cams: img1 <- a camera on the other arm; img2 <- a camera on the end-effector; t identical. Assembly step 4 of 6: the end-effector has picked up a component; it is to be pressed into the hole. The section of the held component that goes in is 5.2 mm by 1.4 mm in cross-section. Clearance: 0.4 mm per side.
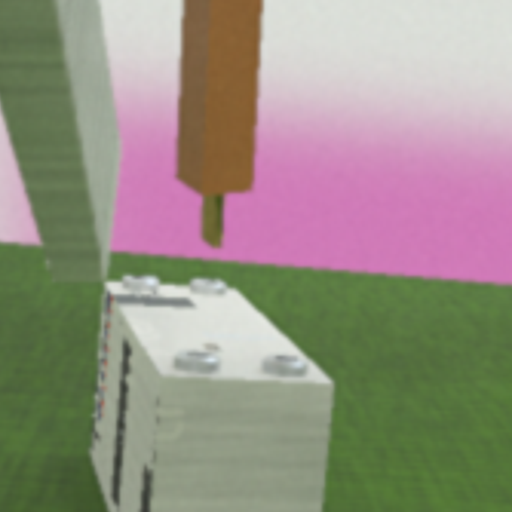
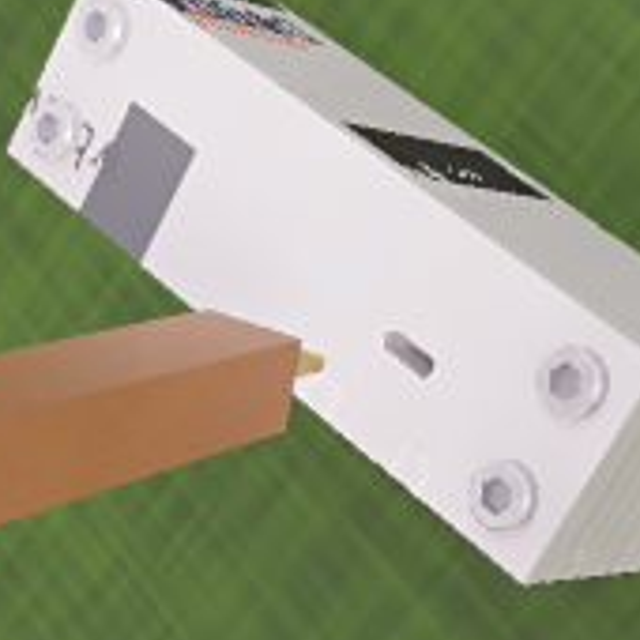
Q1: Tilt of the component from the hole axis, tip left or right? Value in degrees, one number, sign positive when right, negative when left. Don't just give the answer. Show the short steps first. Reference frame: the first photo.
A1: Tip at (211, 243)
30 mm back along its center line: (221, 30)
If it were straight, that would be at (229, 27)
The difference has a component of 8.3 px left
At about 7.41 px/mm, that's 8.3 / 7.41 = 1.1 mm
Its tail end leans asin(1.1 / 30) = 2° that way, so its tip points right
Final answer: 2
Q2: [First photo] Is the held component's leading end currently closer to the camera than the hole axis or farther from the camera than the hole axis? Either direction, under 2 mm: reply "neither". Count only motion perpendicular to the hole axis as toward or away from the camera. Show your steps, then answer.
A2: The first photo: tip at (211, 243), hole at (211, 346)
The second photo: tip at (299, 355), hole at (407, 353)
Let g be the gap along the axis, d the offset away from the first photo's camera, and s the offset to the right in the first photo
s ≈ -1.3 mm
In the first photo it looks 14.3 mm out along the axis: 0.98 g + 0.19 d = 14.3
In the second photo it looks 0.7 mm across the axis (down is positive): -0.65 d - 0.76 s = 0.7
Solving: g = 14.5 mm, d = 0.4 mm
Final answer: neither
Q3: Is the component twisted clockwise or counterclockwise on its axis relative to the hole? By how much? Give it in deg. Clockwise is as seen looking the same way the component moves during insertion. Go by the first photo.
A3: counterclockwise, 16 deg
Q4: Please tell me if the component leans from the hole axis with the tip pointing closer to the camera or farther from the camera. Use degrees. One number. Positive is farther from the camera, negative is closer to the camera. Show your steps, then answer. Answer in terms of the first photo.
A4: If it were straight, the component would be seen about 83° from end-on
It's seen about 72° from end-on
Its tail end leans 83 - 72 = 11° closer to the camera, so its tip points farther from the camera
Final answer: 11
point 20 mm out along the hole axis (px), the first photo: (224, 204)
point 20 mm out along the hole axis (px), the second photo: (270, 345)
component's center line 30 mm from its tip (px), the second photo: (91, 410)
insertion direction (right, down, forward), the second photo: [0.64, -0.01, 0.77]
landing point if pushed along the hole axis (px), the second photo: (396, 360)
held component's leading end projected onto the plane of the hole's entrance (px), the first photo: (202, 345)
